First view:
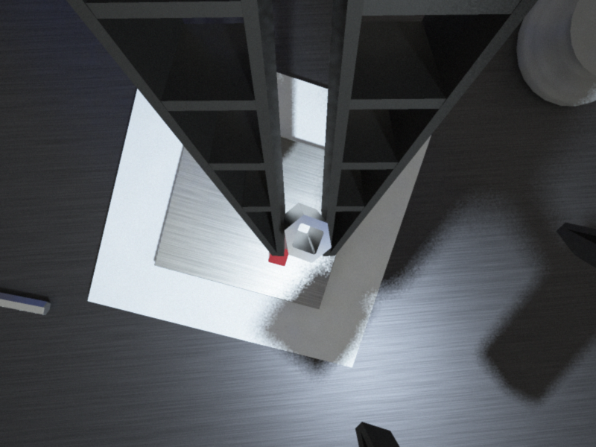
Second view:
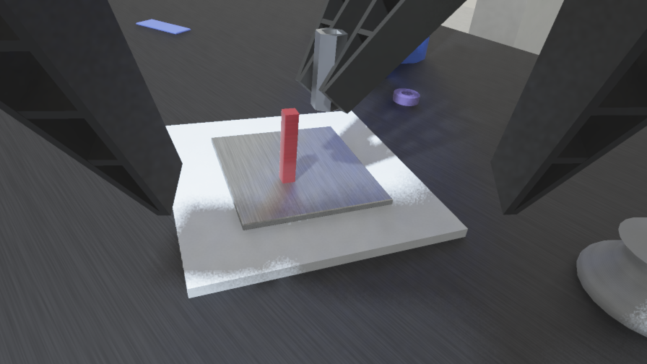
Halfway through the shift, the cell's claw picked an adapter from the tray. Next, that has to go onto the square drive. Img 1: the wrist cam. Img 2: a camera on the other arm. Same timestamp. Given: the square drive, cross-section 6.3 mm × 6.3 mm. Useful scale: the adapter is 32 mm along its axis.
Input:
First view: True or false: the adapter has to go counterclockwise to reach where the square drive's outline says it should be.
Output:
True.

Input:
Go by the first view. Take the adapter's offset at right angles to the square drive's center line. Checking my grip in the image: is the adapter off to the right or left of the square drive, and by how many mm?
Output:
Right, 7.8 mm

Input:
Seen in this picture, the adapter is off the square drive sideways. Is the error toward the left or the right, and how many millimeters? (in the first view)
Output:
Toward the right, 7.8 mm

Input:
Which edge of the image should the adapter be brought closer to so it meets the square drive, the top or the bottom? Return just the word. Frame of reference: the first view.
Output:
bottom

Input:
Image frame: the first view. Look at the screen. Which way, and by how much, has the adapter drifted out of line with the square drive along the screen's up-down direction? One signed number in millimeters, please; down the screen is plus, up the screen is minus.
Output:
-12.9 mm
